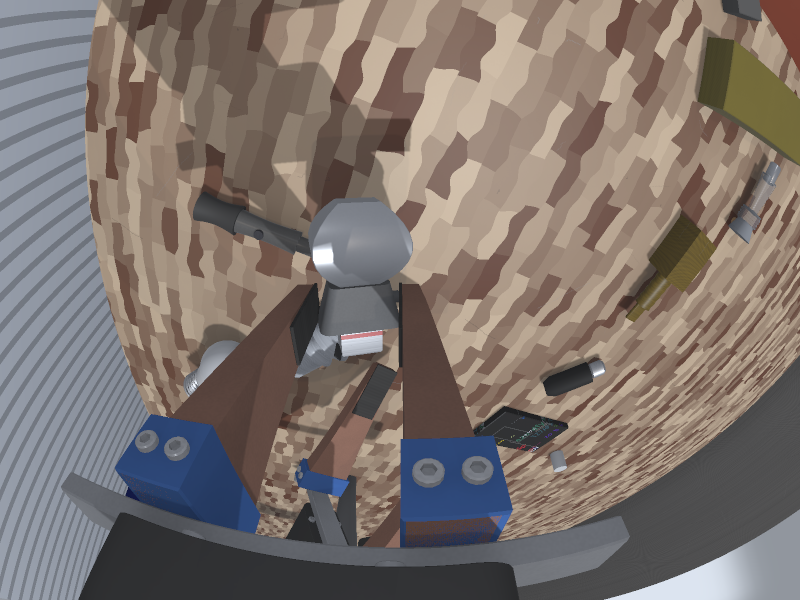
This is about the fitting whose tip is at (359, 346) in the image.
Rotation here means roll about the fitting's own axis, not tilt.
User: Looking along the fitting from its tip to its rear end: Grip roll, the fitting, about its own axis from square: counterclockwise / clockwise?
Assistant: Clockwise
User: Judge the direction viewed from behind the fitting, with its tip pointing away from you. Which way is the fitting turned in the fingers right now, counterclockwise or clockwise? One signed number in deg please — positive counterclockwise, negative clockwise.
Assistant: 17.3
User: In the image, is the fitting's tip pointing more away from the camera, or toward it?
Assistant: Away
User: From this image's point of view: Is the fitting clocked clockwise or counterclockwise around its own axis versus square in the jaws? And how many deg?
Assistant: Counterclockwise, 17.3°
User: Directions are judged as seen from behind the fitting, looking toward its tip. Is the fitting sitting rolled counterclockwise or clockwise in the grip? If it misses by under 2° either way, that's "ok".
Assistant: Counterclockwise
